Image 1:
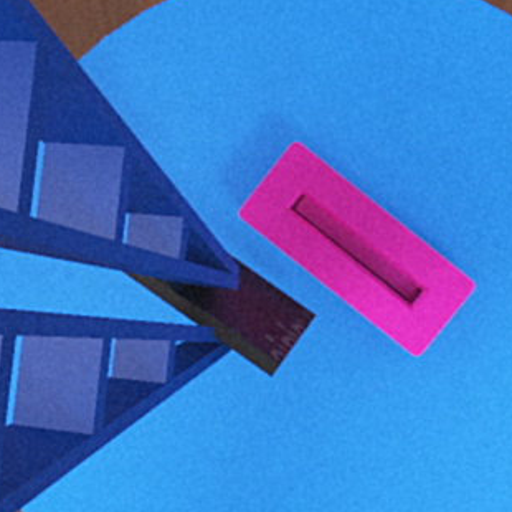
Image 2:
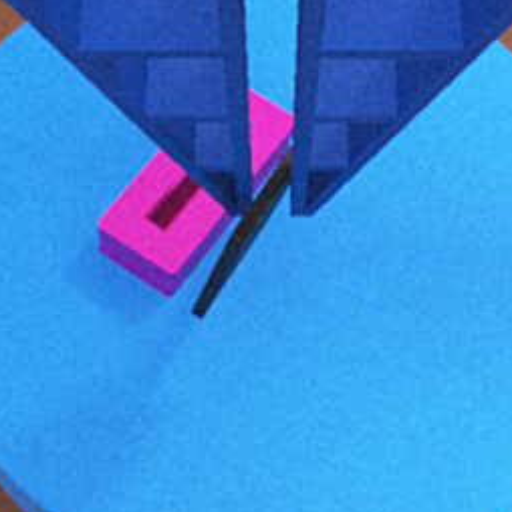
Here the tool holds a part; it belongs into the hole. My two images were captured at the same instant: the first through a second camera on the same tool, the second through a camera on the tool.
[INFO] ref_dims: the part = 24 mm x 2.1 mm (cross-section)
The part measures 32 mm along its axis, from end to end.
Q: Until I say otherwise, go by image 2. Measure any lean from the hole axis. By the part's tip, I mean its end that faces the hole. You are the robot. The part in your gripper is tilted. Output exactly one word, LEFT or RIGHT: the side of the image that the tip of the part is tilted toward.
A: LEFT
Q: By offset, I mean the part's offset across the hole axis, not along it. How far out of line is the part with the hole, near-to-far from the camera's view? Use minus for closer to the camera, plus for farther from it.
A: -15 mm
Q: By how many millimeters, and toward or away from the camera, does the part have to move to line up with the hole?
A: 15 mm away from the camera.
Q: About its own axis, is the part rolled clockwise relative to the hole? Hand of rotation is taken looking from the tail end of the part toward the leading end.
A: no
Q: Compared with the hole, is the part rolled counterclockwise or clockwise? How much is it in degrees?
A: counterclockwise, 3°
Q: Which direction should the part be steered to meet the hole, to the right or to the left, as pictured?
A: It should be steered to the left.
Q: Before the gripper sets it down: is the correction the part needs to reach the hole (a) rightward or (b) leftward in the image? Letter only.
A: b
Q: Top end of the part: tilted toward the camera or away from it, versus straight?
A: Toward
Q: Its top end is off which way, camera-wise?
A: Toward the camera.
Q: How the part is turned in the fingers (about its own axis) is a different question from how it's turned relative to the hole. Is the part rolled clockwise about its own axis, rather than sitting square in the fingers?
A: yes
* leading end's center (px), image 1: [251, 276]
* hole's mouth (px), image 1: [356, 249]
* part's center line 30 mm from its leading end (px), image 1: [202, 313]
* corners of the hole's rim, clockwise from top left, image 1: [301, 193], [423, 290], [411, 305], [289, 208]
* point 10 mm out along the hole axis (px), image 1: [356, 251]
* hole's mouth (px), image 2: [200, 169]
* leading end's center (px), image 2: [235, 258]
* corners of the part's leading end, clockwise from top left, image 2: [266, 199], [277, 206], [201, 320], [190, 313]
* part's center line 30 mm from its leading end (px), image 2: [279, 177]
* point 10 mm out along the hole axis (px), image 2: [205, 137]
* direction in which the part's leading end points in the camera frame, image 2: [-0.24, 0.39, 0.89]
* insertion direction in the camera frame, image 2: [-0.14, 0.47, 0.87]
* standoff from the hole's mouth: 0 mm
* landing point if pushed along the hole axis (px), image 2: [234, 259]
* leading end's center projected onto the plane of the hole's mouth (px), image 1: [252, 276]
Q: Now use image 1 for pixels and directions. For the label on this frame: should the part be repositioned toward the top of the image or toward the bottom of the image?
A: Top
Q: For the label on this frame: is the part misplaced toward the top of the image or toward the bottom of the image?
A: Bottom
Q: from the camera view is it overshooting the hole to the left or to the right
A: to the left
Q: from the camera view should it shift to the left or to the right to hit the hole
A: to the right
